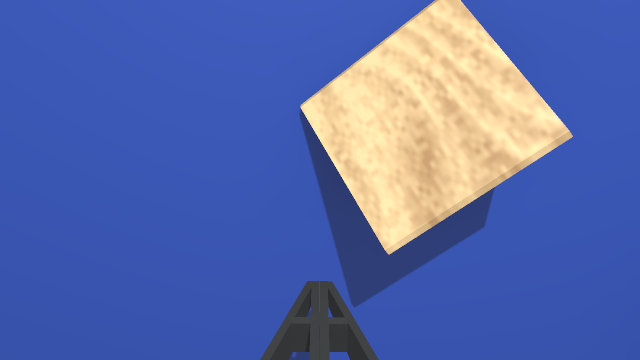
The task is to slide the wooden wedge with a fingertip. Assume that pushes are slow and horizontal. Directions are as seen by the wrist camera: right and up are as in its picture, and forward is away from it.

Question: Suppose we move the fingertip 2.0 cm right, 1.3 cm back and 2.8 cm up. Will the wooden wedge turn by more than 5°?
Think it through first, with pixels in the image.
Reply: The push goes from (319, 288) to (385, 205).
In the image, it goes mostly up.
The center of mass is at (427, 127). Projected to the push's height, it's at (435, 140).
The push's line passes through the center of mass.
Pushing up, through the center of mass, slides it with almost no turn.
Answer: No.
